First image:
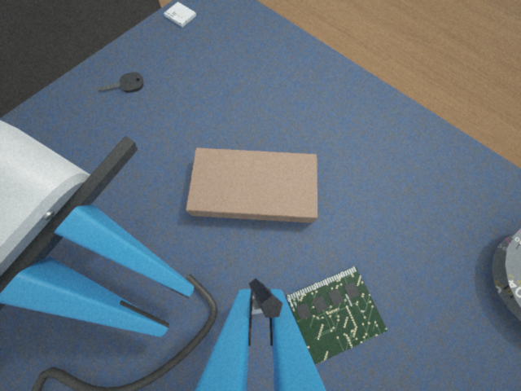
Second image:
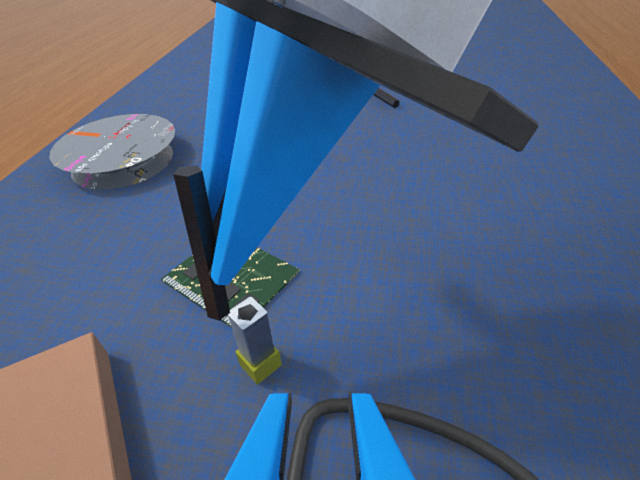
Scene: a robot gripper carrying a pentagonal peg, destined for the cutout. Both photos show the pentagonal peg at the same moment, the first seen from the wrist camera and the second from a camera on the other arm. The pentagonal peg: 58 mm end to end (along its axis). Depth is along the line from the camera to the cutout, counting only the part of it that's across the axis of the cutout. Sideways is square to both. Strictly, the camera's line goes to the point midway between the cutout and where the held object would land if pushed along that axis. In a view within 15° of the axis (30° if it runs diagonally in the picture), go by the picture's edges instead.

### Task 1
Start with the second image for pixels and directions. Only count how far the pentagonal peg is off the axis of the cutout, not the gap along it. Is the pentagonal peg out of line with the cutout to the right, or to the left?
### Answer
left
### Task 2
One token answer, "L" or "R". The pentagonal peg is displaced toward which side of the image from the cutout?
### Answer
L
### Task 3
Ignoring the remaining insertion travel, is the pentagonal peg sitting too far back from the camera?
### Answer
No.
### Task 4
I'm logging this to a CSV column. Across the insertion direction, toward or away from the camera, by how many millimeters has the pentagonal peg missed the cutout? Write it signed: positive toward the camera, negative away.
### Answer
3.4
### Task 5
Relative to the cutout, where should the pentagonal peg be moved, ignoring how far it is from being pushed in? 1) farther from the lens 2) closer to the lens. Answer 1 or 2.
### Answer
1
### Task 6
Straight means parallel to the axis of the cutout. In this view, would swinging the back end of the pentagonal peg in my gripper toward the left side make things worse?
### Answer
No
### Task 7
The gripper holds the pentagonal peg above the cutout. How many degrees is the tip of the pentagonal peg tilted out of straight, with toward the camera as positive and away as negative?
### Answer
+9°
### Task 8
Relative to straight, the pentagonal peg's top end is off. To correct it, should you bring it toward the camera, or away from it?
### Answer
toward
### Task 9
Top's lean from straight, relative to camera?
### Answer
9° away from the camera.
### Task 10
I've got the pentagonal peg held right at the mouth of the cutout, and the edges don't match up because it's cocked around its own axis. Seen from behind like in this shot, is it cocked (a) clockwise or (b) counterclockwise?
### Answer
a
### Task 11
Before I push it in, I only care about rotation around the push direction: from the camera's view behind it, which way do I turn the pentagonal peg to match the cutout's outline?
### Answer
Counterclockwise
